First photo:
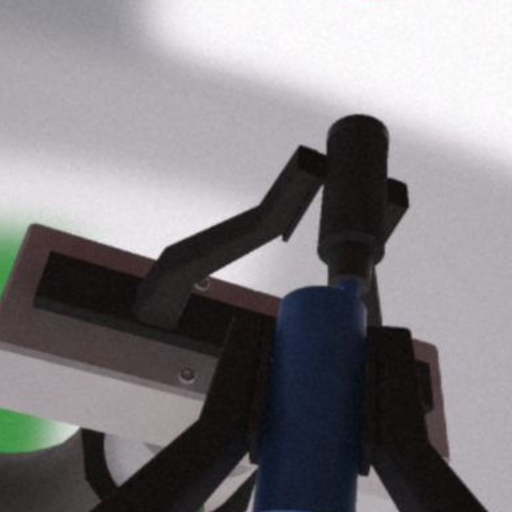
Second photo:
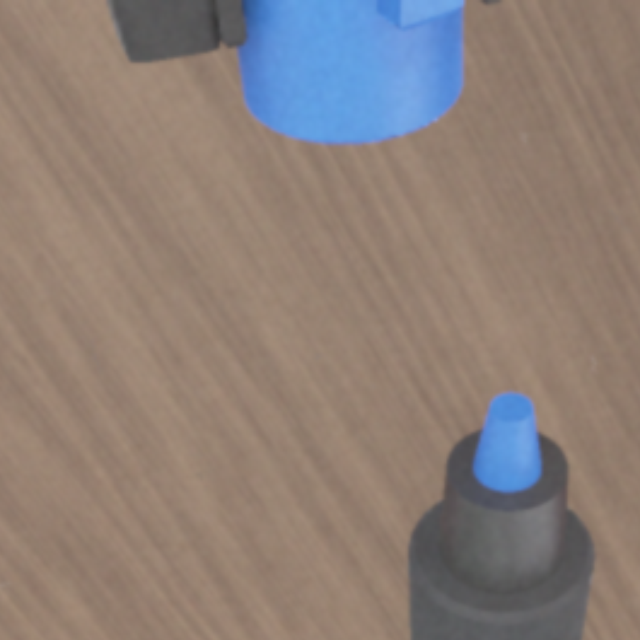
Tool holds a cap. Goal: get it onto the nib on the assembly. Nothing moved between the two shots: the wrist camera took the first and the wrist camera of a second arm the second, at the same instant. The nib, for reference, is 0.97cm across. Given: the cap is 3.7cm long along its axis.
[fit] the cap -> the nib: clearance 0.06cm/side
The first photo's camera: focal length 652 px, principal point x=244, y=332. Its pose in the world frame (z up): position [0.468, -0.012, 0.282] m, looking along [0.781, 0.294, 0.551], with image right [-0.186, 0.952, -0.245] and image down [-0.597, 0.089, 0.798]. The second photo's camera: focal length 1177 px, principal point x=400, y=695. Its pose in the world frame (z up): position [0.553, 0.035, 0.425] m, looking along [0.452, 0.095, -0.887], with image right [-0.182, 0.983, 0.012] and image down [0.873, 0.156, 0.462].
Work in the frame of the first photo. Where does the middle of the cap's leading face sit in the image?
x=322, y=309

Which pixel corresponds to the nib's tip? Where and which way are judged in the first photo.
x=347, y=308

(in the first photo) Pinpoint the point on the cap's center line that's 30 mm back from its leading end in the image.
x=306, y=481

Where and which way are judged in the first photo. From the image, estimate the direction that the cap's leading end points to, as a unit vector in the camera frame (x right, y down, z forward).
[0.14, -0.85, 0.51]

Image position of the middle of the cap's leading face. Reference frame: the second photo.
x=353, y=89

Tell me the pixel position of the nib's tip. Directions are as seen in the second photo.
x=511, y=407

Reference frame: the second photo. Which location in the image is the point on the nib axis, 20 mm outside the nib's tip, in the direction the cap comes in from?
x=532, y=116

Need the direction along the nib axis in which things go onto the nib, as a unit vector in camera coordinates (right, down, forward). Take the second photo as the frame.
[0.02, 0.58, 0.82]

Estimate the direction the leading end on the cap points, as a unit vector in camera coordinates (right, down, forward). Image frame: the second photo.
[0.04, 0.60, 0.80]

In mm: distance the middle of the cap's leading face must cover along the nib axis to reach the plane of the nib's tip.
13 mm

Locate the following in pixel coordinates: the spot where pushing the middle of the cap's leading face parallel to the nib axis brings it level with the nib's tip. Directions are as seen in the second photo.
x=362, y=256

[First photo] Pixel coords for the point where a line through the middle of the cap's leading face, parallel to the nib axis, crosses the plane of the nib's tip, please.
x=327, y=249

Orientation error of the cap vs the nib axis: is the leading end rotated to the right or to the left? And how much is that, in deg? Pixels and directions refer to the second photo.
Right, 1°

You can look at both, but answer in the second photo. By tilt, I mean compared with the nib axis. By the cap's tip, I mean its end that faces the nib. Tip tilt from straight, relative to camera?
2° toward the camera.

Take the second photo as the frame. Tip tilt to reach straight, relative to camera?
2° away from the camera.

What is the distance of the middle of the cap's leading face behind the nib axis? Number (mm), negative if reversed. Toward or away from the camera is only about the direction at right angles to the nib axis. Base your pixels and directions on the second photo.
17

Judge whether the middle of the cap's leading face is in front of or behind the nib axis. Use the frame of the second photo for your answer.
Behind
